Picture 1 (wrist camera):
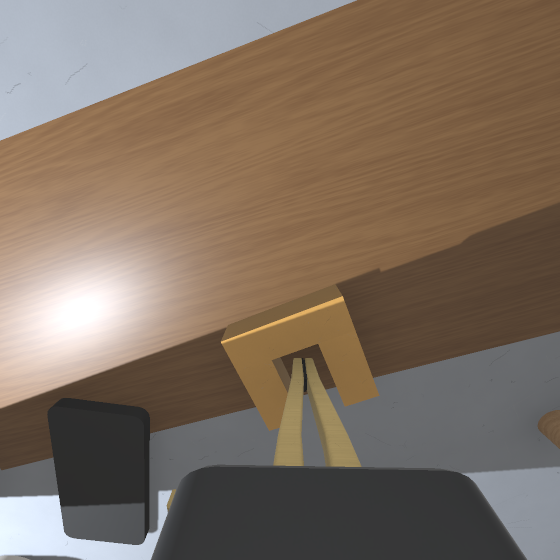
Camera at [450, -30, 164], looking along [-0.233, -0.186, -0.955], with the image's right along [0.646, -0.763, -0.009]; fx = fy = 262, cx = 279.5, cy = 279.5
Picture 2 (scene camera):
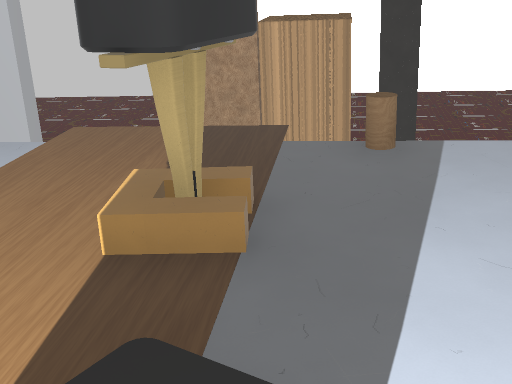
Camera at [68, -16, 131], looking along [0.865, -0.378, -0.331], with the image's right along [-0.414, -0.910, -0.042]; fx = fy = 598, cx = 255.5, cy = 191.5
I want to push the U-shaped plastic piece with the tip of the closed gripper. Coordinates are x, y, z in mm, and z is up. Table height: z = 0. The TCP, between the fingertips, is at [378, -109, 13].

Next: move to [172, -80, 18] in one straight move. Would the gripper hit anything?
Yes.
